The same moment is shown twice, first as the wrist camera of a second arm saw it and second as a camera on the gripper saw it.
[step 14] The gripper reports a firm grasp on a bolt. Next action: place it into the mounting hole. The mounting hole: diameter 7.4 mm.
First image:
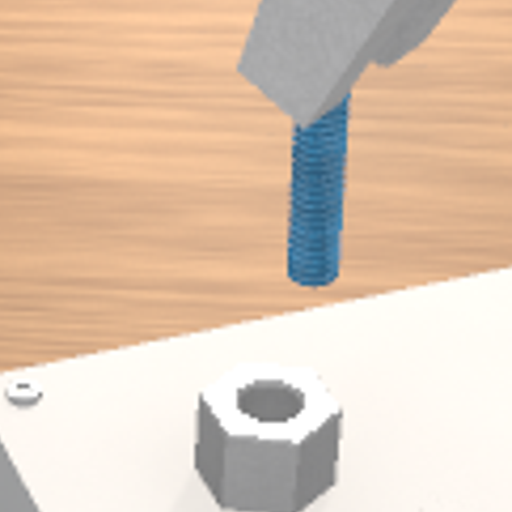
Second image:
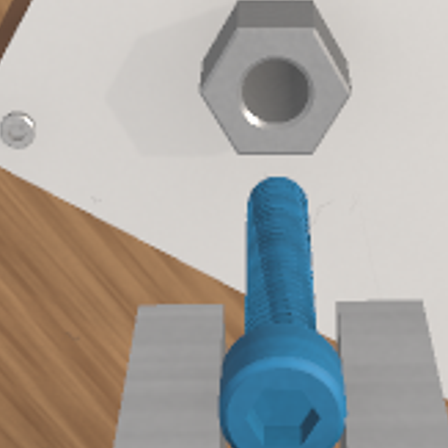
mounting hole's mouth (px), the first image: (270, 400)
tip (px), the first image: (312, 273)
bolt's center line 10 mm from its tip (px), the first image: (317, 196)
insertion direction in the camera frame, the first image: [0.02, 0.76, 0.65]
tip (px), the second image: (277, 203)
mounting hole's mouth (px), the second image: (275, 93)
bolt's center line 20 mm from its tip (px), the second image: (279, 291)
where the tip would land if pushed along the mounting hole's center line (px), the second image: (275, 130)
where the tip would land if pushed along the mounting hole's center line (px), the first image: (300, 415)
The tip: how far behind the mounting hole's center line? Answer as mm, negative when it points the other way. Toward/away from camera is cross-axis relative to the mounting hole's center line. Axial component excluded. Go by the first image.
-2.3
